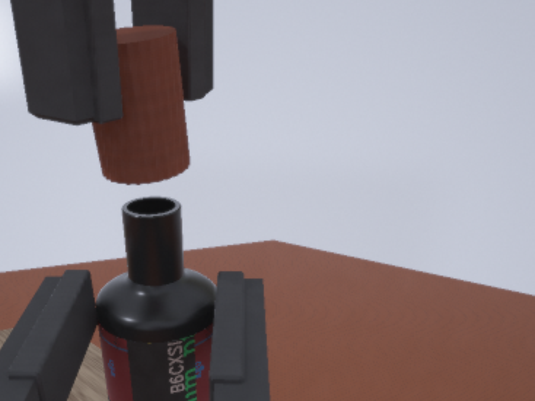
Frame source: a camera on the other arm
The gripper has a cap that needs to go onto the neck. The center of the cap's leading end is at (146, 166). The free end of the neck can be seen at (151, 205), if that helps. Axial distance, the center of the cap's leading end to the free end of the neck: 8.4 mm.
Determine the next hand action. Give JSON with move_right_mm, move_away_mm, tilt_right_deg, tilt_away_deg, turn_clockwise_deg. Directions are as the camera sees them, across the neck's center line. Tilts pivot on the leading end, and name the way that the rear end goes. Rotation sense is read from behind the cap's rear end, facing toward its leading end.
{"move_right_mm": 0.4, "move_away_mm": -2.0, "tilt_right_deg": 5, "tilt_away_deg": 5, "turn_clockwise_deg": 0}
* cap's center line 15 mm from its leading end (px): (135, 97)
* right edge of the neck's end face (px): (181, 204)
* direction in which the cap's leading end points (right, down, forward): [0.08, 0.83, 0.55]
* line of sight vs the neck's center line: 70°
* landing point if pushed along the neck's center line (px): (149, 202)
